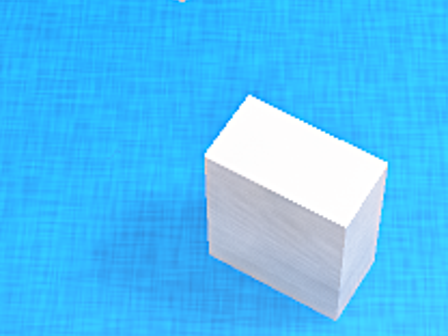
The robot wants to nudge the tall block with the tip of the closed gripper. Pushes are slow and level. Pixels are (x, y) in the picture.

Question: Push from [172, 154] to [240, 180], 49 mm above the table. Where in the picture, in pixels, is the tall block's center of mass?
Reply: [293, 211]

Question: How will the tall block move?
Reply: It slides along with almost no turn.
